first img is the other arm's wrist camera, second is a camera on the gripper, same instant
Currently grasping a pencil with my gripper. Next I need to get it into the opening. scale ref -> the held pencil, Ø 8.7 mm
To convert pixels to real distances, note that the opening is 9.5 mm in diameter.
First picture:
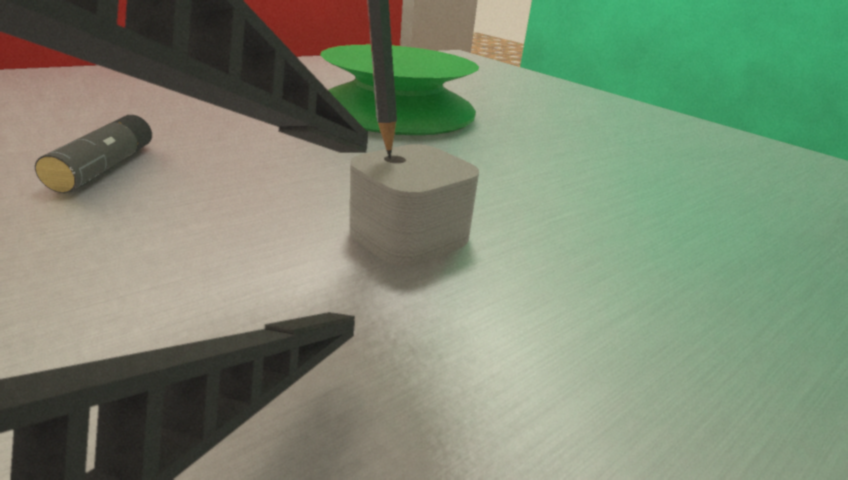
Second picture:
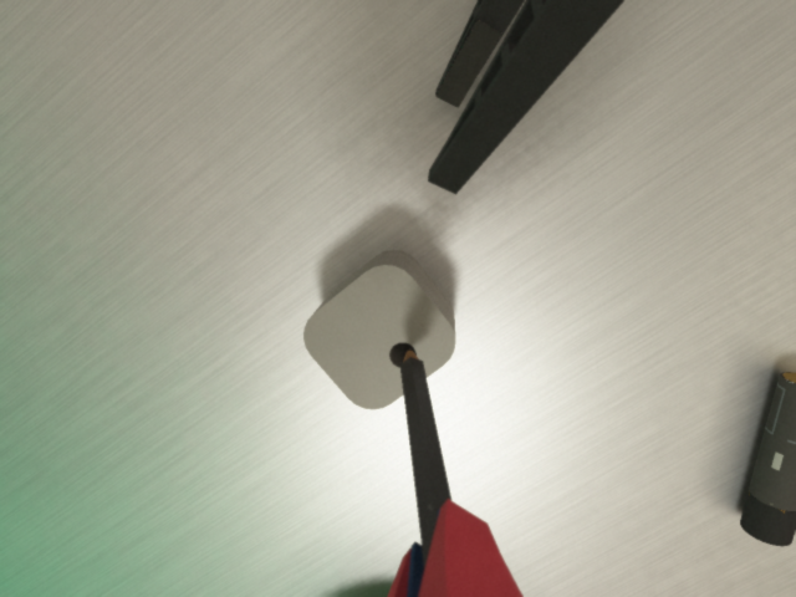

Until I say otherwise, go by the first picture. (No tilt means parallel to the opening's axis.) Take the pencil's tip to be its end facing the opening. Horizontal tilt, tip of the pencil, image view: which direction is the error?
Right

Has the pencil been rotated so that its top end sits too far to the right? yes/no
no

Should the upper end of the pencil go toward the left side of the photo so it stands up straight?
No

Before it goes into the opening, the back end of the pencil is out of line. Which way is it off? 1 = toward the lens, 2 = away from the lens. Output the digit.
2

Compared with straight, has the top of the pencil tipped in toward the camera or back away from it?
It has tipped 5 degrees back away from the camera.

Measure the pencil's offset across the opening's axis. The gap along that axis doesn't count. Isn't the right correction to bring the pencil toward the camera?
No

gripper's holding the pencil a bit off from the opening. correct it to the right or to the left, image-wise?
to the right

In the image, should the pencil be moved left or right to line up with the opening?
Right
